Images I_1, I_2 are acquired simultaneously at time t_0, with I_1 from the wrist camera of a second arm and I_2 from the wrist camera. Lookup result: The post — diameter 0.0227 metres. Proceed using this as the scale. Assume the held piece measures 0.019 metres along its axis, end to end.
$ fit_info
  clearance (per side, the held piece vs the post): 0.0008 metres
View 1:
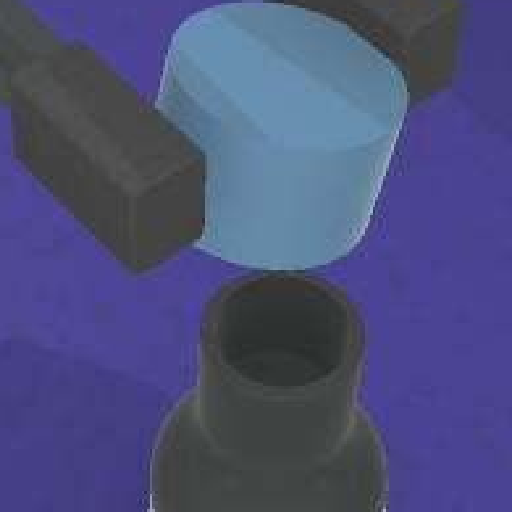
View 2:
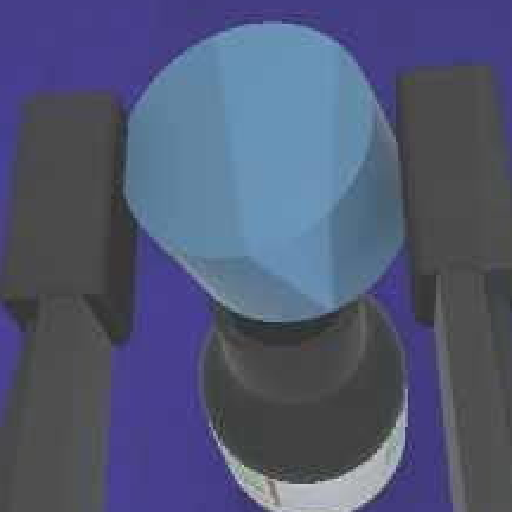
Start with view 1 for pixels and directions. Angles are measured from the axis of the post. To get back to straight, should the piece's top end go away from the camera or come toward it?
Toward
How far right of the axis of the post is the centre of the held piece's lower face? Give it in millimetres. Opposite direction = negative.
-5
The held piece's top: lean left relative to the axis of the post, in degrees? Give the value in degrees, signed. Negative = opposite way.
-9.1
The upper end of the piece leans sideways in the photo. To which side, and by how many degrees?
Right, 9.1°
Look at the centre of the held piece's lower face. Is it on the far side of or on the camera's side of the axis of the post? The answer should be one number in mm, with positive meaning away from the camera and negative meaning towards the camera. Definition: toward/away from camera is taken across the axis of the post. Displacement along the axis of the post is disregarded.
-1
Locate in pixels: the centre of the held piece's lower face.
(255, 191)
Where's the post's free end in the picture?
(282, 330)
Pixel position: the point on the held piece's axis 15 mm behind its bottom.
(282, 96)
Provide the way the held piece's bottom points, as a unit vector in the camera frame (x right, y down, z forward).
[-0.21, 0.79, 0.57]
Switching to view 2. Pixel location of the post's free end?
(284, 285)
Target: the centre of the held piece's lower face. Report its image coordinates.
(296, 208)
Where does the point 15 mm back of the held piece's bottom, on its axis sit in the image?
(254, 149)
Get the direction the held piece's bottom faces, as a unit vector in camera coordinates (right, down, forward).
[0.31, 0.53, 0.79]
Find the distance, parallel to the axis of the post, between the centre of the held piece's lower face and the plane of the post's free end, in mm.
29 mm
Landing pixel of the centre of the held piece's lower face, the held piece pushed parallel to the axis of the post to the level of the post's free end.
(312, 303)
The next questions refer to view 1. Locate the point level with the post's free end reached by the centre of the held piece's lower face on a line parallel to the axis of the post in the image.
(245, 330)
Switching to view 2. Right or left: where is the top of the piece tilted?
left
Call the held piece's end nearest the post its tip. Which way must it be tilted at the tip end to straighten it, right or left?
left
